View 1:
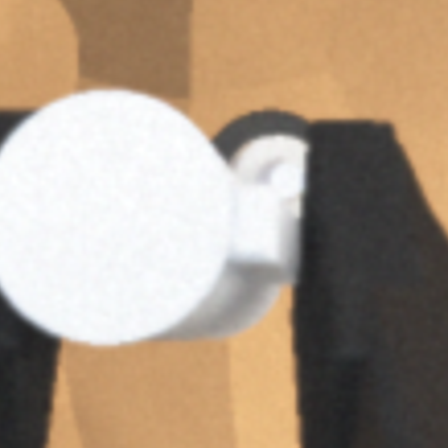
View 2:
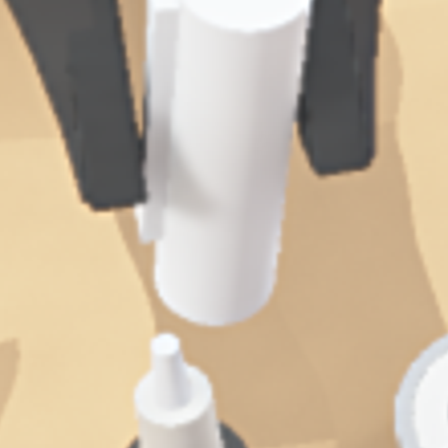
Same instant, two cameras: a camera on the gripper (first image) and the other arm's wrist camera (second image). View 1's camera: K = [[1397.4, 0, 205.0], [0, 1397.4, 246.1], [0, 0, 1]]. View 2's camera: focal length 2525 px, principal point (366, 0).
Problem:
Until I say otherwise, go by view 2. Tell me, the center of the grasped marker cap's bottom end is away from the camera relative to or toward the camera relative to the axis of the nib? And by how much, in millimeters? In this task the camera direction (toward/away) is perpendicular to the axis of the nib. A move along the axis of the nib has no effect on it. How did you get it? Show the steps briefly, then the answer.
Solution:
Leading end at (214, 277), nib at (165, 344)
Gap along the axis ≈ 1.2 mm
Pushed straight on, it lands at (215, 284)
Its miss has a component of 51.5 px away from the camera
Scale that way ≈ 6.89 px/mm
Offset = 51.5 / 6.89 = 7.5 mm
So: Away, 7.5 mm
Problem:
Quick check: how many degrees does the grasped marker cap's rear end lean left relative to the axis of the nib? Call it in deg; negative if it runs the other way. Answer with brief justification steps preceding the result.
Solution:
Leading end at (214, 277)
30 mm back along its center line: (231, 105)
If it were straight, that would be at (189, 88)
The difference has a component of 39.5 px right
At about 9.66 px/mm, that's 39.5 / 9.66 = 4.1 mm
Its rear end leans asin(4.1 / 30) = 8° that way, so its leading end points left
So: -8
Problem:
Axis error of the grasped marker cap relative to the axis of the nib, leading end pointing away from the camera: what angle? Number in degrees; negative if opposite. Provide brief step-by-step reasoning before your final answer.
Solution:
If it were straight, the grasped marker cap would be seen about 41° from end-on
It's seen about 36° from end-on
Its rear end leans 41 - 36 = 5° toward the camera, so its leading end points away from the camera
So: 5
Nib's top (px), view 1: (286, 181)
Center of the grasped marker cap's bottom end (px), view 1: (210, 263)
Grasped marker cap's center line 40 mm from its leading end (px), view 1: (134, 229)
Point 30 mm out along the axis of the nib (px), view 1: (320, 177)
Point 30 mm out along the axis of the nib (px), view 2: (135, 157)
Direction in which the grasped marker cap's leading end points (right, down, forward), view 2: [-0.10, 0.68, 0.73]
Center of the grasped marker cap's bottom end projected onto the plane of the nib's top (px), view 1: (209, 262)
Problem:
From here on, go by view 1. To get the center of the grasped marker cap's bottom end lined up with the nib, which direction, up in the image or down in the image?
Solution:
Up
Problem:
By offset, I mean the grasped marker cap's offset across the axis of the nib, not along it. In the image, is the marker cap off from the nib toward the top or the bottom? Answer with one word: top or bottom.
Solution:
bottom
